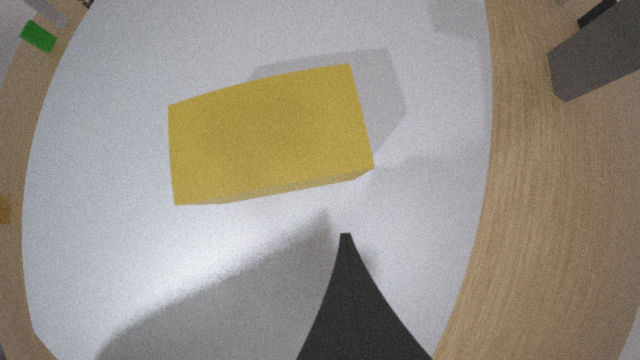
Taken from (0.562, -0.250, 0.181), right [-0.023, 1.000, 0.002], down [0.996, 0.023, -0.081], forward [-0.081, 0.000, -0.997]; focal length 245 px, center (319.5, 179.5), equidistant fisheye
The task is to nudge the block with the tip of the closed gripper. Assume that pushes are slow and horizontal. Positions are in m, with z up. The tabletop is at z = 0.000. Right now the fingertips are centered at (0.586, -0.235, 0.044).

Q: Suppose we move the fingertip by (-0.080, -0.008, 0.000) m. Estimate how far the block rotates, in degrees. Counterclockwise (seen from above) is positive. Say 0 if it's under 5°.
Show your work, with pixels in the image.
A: The push goes from (344, 242) to (331, 105).
In the image, it goes mostly up.
The center of mass is at (271, 146). Projected to the push's height, it's at (268, 142).
The push's line passes right of the center of mass.
Pushing up, right of the center of mass, turns it counterclockwise.
Answer: 39

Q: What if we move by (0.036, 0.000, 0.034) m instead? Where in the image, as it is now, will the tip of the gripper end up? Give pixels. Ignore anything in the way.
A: (348, 329)

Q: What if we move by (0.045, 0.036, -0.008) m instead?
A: (395, 305)

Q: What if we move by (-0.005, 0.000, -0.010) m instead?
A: (342, 231)

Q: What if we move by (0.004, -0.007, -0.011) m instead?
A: (331, 244)

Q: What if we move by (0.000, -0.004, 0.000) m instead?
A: (337, 242)

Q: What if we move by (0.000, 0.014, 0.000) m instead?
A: (369, 241)

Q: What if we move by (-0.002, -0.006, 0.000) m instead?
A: (334, 238)
